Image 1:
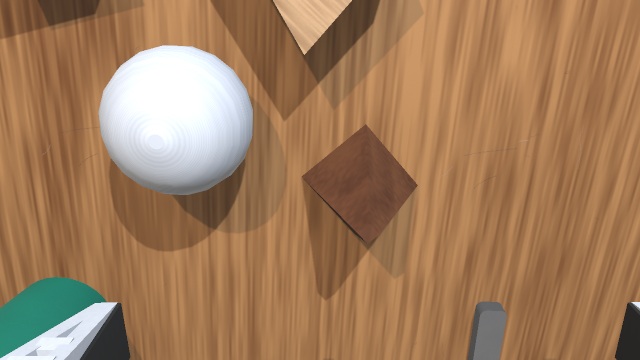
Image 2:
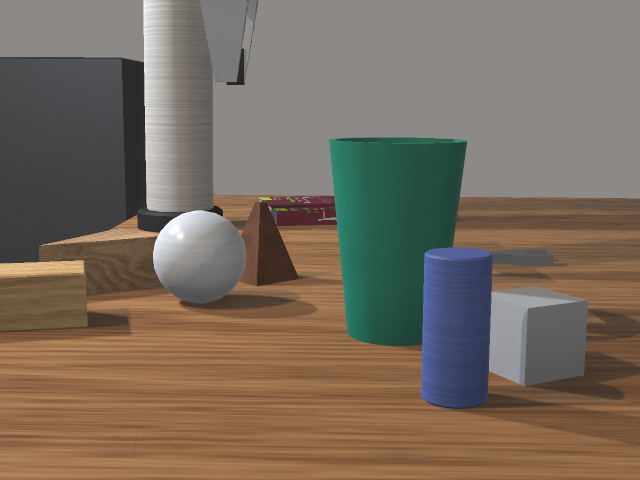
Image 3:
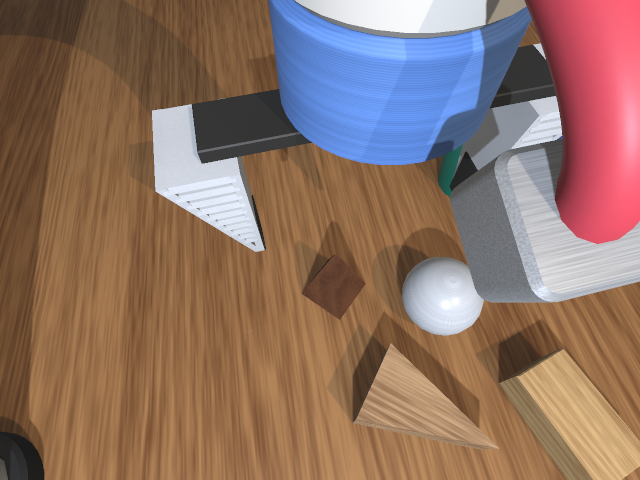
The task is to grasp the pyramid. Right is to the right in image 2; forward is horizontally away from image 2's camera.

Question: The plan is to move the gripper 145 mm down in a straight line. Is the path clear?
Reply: No
